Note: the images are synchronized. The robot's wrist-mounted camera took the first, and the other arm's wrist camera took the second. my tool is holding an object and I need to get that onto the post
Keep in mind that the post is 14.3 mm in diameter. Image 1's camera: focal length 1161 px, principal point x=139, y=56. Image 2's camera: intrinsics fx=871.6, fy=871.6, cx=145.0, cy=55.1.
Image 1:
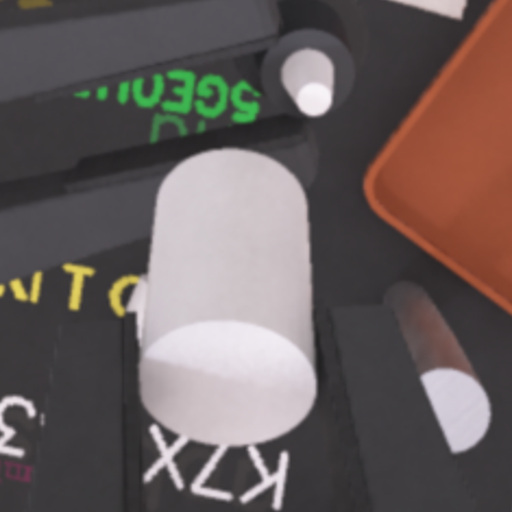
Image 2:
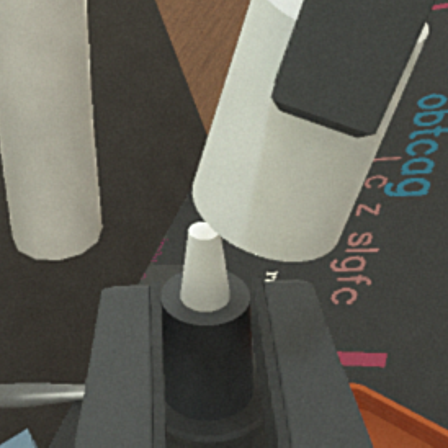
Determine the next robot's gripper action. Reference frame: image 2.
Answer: Tilt the object's rear end 15° to the left and 5° away from the viewer, pivoting on its leading end. Shift the object 8 mm to the left and 12 mm away from the viewer. Then slide it straight on.
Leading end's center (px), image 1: x=231, y=207
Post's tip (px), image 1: x=314, y=99
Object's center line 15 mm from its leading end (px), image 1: x=228, y=294
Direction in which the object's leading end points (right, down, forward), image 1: [0.09, -0.53, 0.84]
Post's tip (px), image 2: x=204, y=230
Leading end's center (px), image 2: x=265, y=209
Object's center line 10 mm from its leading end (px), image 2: x=290, y=142
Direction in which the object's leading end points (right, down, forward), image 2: [-0.22, 0.85, 0.48]
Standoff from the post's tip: 12 mm
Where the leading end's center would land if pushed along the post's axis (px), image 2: x=264, y=289
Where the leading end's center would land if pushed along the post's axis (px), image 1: x=230, y=171
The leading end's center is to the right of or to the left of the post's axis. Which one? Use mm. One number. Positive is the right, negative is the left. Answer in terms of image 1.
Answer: -12
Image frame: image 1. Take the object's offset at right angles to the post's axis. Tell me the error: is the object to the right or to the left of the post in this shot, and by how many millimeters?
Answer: To the left, 12 millimeters
